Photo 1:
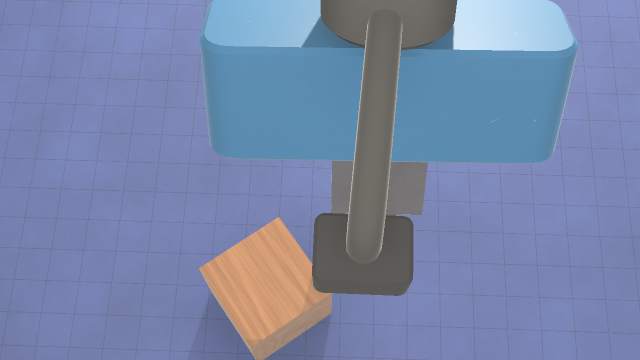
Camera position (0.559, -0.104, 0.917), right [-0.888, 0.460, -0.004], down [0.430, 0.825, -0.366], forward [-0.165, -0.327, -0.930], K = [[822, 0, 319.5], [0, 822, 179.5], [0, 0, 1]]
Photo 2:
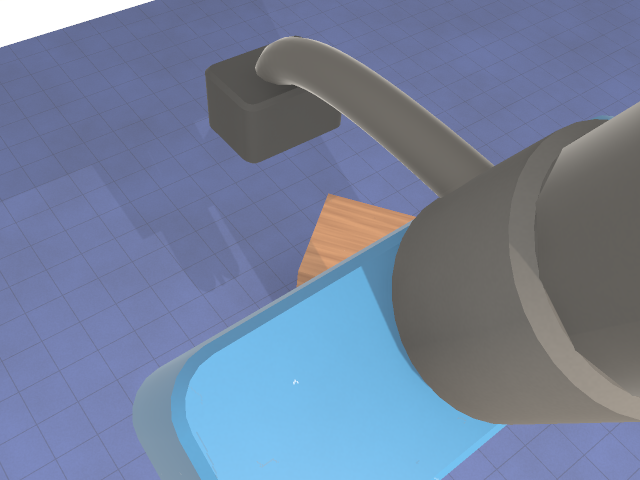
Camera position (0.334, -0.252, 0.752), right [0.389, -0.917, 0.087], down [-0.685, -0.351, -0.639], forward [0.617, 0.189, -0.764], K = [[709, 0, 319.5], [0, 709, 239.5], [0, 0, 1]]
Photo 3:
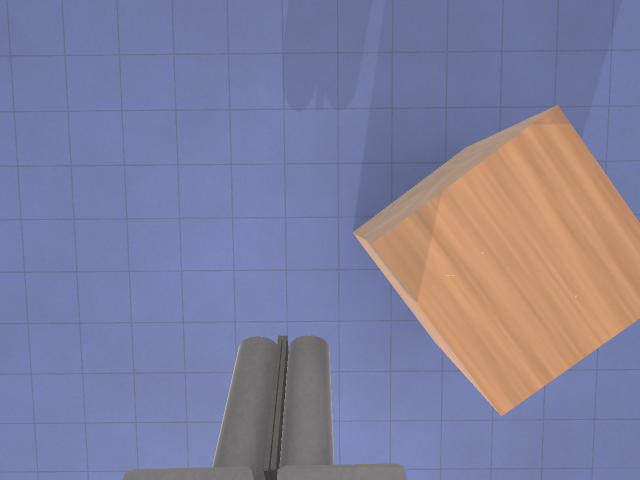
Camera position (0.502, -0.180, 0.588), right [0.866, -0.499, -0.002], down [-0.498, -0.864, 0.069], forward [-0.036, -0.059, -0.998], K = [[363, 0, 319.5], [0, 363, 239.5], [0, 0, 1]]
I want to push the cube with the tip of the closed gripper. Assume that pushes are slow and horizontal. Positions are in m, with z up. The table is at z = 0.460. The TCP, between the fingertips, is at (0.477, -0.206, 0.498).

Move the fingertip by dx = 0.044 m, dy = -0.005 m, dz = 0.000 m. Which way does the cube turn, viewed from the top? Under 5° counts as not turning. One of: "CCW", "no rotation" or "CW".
no rotation

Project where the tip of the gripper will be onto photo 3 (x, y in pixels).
(445, 285)

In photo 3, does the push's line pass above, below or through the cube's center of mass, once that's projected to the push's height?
Through it

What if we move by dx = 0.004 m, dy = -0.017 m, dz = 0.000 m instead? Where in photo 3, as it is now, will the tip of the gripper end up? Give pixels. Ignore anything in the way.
(330, 402)

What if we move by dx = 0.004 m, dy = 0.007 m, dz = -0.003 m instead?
(287, 320)

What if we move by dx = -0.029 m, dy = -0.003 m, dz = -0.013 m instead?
(209, 395)

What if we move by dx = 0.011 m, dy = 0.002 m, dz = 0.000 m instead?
(319, 325)

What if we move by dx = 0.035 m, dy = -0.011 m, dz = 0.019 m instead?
(452, 354)
